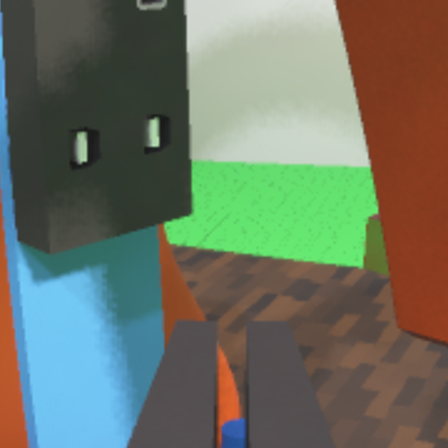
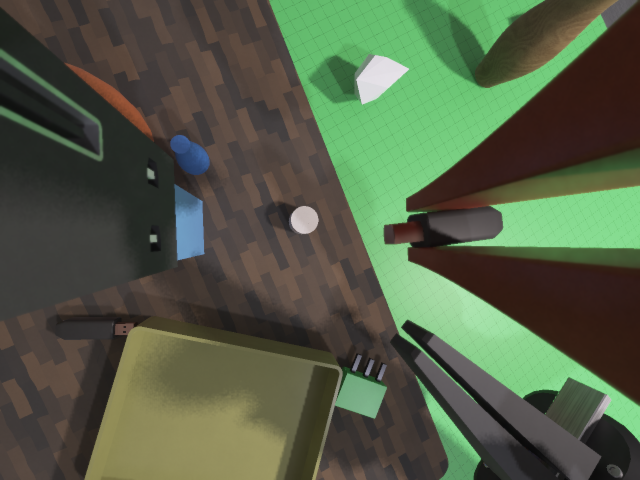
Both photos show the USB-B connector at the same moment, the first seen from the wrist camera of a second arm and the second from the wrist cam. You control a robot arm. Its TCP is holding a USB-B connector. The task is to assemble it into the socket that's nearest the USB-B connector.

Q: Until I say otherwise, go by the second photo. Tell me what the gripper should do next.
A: Swing the USB-B connector's rear end 4.4° toward the bottom of the picture and 4.4° toward the viewer, pivoting on its tip. Move the USB-B connector 1.2 mm toward the top of the picture and 2.7 mm toward the viewer. Then push it straight in.
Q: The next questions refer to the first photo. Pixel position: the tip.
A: (377, 236)
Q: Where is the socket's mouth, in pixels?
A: (84, 147)
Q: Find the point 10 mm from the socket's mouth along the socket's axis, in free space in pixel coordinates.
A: (113, 154)
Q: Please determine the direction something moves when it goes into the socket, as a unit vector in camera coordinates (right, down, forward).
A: [-0.70, -0.09, 0.71]
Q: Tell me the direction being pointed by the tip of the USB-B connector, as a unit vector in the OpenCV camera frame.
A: [-0.75, -0.15, 0.64]
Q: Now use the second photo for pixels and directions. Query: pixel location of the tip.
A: (388, 234)
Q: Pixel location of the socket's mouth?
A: (155, 238)
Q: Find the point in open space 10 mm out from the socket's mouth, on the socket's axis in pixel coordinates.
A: (190, 237)
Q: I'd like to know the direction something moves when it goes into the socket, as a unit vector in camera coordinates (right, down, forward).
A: [-0.98, 0.04, -0.19]
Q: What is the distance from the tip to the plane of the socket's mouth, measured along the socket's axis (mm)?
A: 76.6 mm
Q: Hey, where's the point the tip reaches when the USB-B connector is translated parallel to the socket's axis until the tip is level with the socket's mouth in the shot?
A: (159, 242)
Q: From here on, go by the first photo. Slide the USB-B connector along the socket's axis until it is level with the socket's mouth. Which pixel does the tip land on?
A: (80, 161)
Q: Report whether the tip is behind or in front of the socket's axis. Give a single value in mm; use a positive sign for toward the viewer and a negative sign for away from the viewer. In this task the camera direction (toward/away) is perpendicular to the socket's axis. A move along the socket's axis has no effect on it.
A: +0.1
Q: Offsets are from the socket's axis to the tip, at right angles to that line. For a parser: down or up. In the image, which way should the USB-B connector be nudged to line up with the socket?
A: up
